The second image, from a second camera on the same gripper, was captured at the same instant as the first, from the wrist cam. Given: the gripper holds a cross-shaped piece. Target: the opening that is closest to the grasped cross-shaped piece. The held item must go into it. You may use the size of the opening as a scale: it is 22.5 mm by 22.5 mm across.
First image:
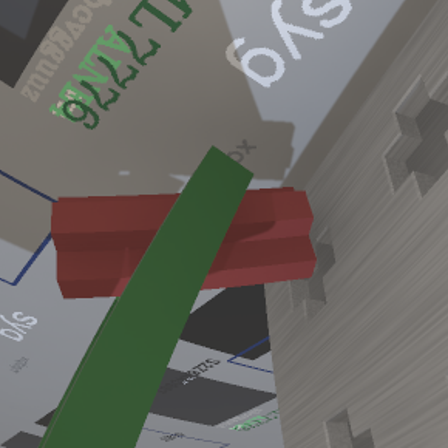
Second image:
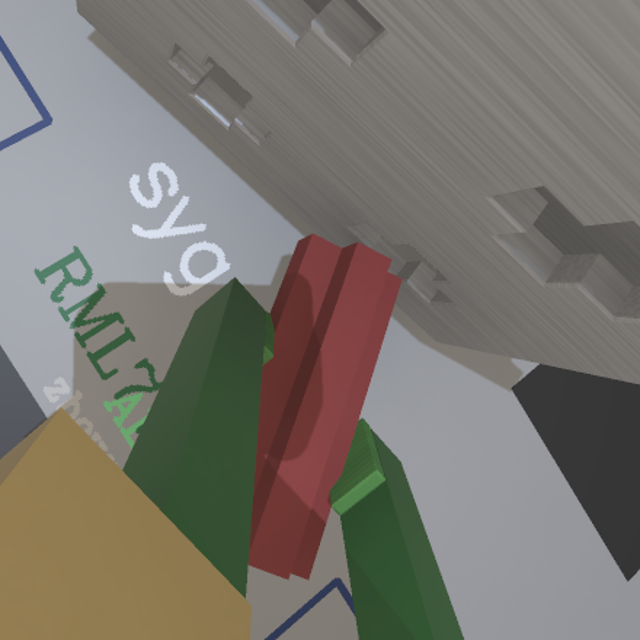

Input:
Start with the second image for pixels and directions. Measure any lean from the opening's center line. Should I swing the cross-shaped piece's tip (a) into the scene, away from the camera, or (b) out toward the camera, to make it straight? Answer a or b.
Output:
b
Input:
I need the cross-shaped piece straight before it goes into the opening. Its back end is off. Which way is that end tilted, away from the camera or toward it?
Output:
Toward the camera.
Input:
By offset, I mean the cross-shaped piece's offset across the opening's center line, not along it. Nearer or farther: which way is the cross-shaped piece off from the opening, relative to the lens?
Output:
Farther
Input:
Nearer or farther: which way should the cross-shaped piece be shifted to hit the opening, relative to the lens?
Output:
Nearer
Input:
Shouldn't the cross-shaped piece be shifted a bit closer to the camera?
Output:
Yes
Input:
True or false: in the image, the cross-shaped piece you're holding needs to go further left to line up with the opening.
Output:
False
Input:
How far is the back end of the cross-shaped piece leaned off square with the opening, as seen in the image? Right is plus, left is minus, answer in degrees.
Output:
18°
